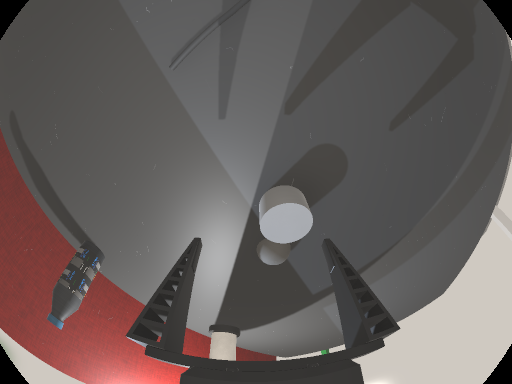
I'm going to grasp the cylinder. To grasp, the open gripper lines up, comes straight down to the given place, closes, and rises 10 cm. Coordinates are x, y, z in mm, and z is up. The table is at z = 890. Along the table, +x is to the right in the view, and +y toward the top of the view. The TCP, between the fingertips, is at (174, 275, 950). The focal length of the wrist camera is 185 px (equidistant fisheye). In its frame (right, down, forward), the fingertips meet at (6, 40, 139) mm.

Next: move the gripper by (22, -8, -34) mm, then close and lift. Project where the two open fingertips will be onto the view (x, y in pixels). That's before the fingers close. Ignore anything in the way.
(233, 221) and (331, 221)

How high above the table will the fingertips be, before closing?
25 mm

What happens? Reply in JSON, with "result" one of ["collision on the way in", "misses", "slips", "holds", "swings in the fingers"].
{"result": "holds"}

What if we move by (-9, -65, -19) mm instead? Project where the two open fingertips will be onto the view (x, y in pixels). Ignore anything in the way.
(209, 268) and (296, 269)
